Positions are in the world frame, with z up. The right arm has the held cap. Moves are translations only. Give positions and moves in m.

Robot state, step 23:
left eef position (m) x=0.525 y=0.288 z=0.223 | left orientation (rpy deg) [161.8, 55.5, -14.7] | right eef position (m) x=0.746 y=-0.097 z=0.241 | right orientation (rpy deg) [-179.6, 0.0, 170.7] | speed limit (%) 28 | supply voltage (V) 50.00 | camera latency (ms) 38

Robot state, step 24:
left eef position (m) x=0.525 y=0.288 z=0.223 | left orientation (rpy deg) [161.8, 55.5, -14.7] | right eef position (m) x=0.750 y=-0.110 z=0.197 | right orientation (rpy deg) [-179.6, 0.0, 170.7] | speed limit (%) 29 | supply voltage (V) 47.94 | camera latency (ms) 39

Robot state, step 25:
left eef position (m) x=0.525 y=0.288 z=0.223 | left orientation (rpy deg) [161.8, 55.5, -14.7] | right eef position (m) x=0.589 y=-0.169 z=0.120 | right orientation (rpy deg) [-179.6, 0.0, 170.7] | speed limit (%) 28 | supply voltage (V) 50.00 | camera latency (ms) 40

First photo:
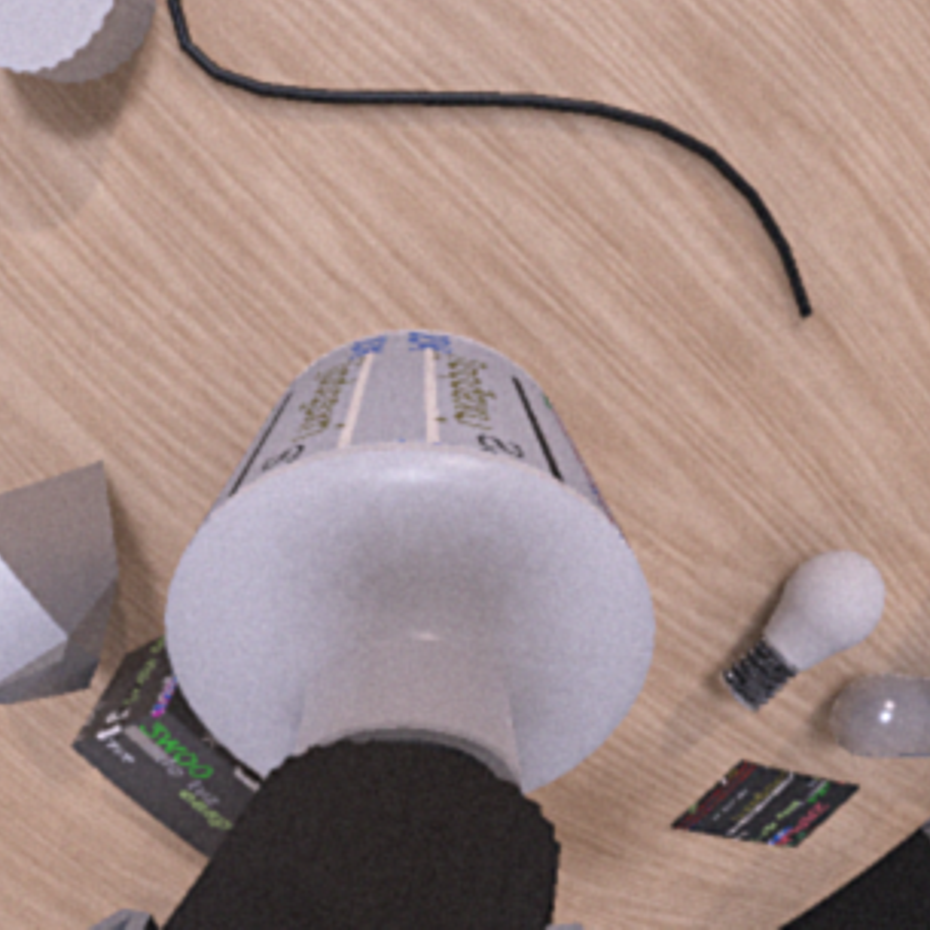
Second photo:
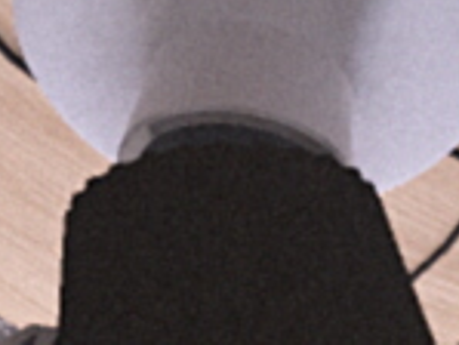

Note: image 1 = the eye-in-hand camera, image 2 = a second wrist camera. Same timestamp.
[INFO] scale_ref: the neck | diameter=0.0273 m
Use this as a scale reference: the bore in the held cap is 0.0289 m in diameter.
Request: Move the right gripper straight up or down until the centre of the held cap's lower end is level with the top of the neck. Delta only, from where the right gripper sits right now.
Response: x=0.000 y=0.000 z=-0.007
